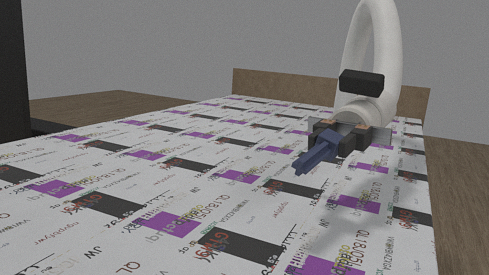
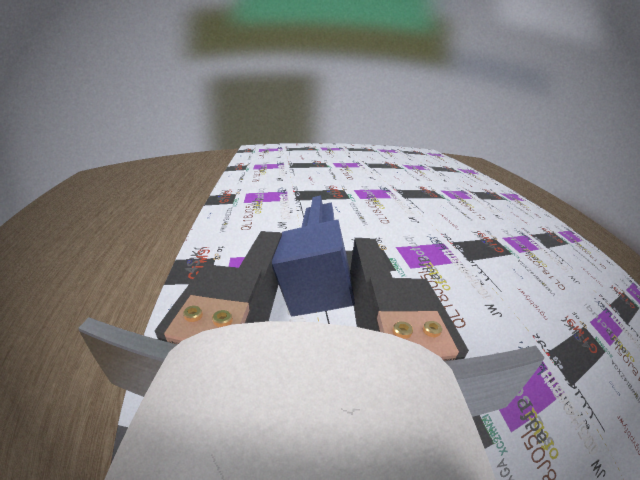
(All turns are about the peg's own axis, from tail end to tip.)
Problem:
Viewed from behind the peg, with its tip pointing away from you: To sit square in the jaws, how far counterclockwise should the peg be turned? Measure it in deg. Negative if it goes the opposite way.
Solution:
-17
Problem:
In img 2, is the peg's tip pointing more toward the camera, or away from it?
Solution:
away
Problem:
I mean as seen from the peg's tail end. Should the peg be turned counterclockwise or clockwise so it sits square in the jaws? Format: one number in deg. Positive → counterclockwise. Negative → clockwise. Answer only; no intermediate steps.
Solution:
-17
